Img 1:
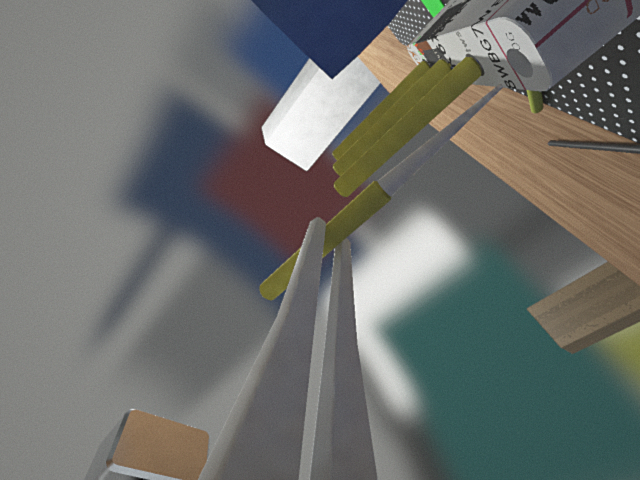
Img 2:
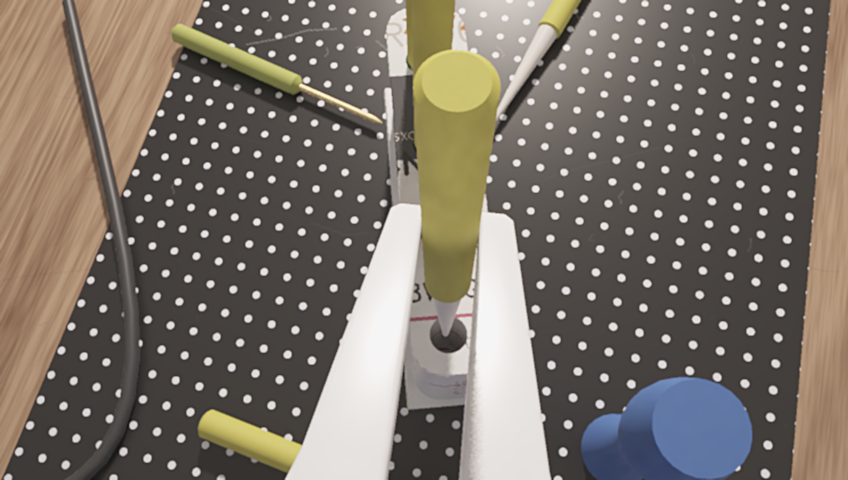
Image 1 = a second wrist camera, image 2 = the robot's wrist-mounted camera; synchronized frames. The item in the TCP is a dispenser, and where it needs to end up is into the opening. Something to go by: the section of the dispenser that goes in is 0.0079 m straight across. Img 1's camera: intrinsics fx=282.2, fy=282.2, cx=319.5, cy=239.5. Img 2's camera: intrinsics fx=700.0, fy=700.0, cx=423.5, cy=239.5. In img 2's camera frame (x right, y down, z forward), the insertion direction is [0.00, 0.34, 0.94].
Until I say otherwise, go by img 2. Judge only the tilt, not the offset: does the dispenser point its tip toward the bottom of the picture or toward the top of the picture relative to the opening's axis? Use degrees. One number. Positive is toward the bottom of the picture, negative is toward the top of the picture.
0.9
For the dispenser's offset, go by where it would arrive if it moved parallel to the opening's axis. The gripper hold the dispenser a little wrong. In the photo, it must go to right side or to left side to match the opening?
Right side
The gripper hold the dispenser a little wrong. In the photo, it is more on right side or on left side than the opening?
Left side
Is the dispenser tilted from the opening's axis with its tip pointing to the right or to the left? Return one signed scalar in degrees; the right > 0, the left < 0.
1.2
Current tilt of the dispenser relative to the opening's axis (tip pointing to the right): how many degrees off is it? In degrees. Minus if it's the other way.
1.2
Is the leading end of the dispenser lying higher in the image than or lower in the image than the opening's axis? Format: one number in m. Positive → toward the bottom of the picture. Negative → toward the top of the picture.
0.0012
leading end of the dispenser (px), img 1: [501, 85]
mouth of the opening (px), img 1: [519, 63]
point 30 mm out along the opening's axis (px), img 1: [435, 137]
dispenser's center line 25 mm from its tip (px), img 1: [433, 145]
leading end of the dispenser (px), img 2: [445, 333]
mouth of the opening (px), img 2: [448, 334]
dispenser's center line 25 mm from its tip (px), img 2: [446, 309]
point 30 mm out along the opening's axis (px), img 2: [453, 308]
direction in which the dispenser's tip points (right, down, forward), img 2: [0.02, 0.35, 0.94]
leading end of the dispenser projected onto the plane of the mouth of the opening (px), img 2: [444, 338]
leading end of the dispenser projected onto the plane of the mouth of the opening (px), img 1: [523, 66]
